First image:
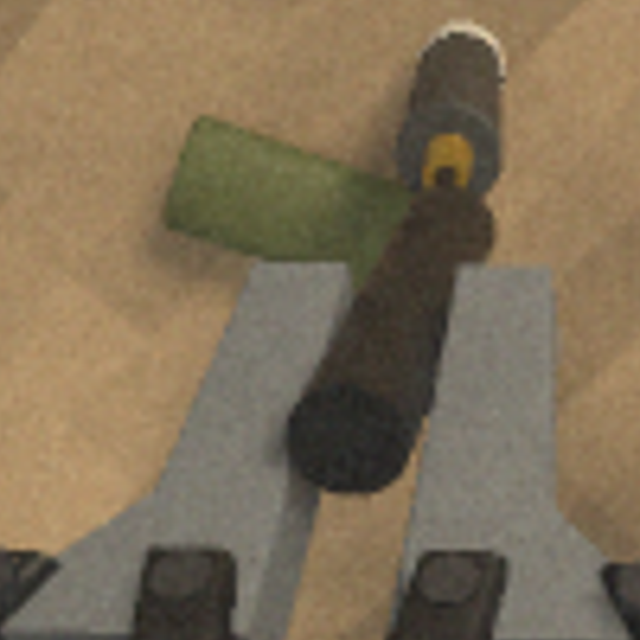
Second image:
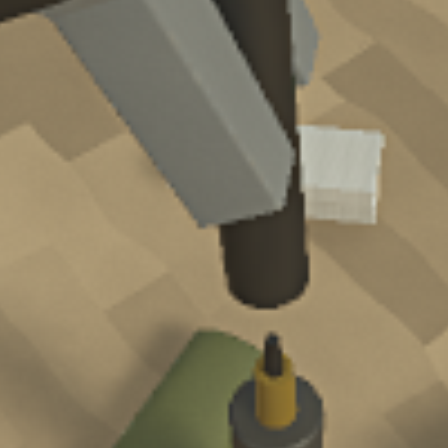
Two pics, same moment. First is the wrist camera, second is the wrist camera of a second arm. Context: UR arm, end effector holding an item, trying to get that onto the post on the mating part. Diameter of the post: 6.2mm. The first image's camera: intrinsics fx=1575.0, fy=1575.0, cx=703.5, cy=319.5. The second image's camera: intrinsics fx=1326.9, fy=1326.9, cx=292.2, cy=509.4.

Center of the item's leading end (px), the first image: (450, 228)
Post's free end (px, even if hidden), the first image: (443, 193)
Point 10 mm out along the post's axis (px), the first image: (440, 216)
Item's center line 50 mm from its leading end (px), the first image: (349, 437)
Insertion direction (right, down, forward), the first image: [-0.12, -0.33, 0.94]
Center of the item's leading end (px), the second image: (268, 279)
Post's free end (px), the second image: (272, 338)
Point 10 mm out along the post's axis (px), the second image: (270, 295)
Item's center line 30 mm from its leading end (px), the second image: (245, 80)
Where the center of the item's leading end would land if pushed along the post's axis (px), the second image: (271, 346)
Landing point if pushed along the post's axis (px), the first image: (454, 192)
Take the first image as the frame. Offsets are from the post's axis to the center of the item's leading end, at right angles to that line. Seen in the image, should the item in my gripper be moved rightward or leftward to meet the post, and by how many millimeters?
Leftward, 1.3 mm
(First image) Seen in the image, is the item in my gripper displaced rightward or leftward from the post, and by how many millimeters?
Rightward, 1.3 mm
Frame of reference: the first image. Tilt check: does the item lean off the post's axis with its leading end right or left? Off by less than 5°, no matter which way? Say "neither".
Right
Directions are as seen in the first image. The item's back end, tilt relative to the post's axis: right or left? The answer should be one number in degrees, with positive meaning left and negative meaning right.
+7
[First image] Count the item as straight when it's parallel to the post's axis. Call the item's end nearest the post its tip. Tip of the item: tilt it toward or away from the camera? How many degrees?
Away, 5°
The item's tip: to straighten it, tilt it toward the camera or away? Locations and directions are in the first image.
Away, by 5°.
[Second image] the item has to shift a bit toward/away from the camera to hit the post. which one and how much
away, 1.3 mm
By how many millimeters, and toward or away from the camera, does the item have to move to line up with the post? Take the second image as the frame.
1.3 mm away from the camera.
